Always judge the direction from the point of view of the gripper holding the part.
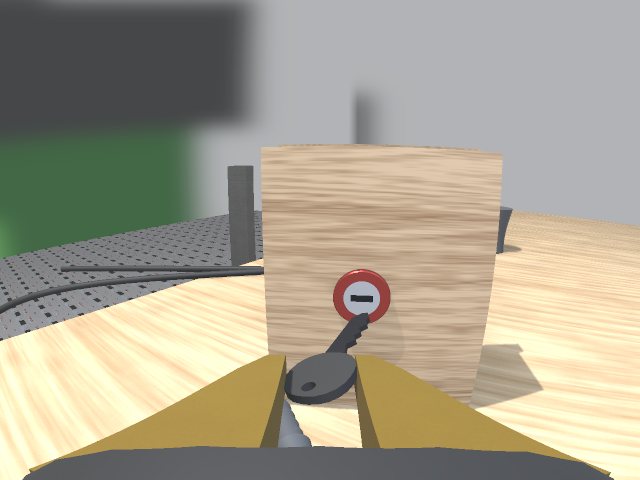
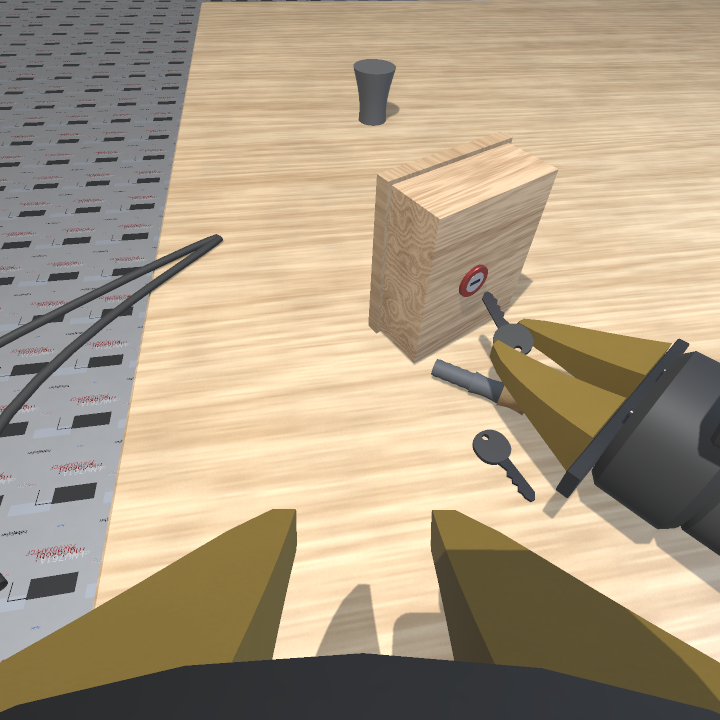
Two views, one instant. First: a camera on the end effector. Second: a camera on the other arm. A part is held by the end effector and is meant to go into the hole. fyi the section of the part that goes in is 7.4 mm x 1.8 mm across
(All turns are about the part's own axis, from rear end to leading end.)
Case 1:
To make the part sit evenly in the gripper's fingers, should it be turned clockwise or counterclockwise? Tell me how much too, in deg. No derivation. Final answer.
Clockwise, 20°
